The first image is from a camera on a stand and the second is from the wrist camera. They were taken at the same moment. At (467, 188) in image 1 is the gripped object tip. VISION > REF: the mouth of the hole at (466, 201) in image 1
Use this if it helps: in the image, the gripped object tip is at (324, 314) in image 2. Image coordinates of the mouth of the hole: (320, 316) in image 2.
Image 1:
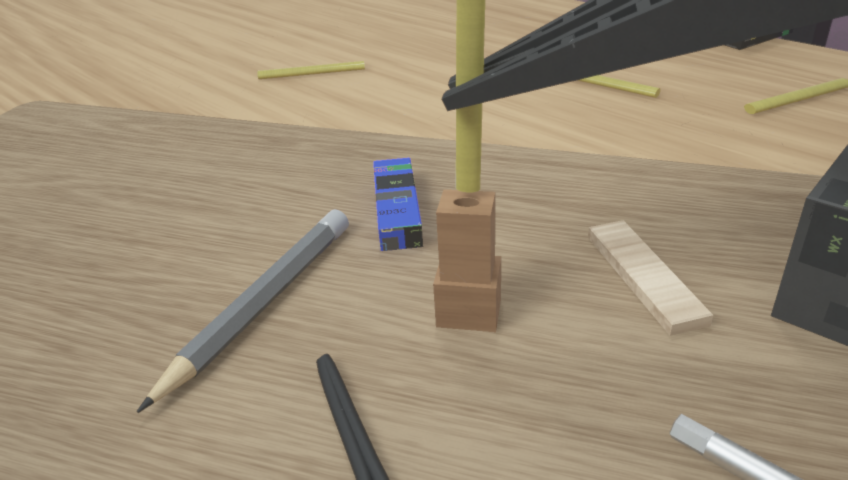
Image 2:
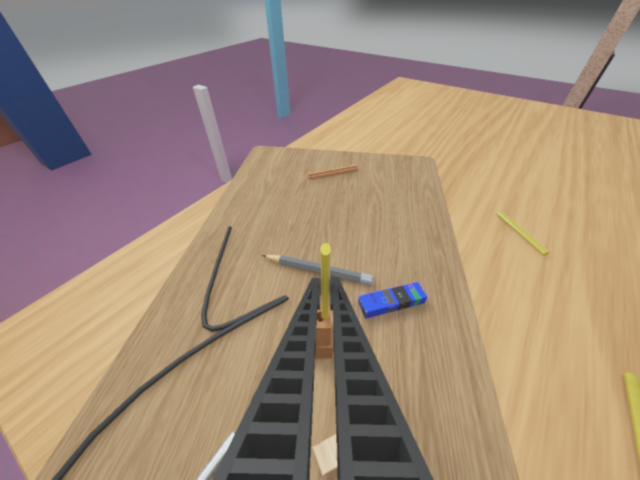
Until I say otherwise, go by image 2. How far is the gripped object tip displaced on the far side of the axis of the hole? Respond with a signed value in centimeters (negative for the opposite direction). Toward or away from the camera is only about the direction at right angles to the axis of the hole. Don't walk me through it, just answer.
0.0
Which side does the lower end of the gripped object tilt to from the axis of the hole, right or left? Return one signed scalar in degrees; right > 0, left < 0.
0
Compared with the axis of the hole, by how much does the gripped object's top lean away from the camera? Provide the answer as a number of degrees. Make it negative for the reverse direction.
-2
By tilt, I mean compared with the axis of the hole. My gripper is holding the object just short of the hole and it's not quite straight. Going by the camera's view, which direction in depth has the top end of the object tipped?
Toward the camera
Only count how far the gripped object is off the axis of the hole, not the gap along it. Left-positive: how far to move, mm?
3 mm
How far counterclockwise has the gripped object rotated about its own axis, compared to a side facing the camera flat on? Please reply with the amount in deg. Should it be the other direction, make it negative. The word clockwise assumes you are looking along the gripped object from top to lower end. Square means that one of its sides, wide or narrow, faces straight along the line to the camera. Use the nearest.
0
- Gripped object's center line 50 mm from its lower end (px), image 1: (470, 35)
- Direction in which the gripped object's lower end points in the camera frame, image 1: [0.02, 0.82, 0.57]
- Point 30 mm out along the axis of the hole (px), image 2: (320, 292)
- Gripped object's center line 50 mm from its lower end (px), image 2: (325, 271)
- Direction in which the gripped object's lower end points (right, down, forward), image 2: [0.01, 0.68, 0.74]
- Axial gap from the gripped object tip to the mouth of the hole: 0.3 cm
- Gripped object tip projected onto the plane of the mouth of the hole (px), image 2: (324, 316)
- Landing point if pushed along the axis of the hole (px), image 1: (468, 197)
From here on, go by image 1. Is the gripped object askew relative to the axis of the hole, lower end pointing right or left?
Left
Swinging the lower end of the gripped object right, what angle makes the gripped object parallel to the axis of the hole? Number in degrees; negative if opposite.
+2
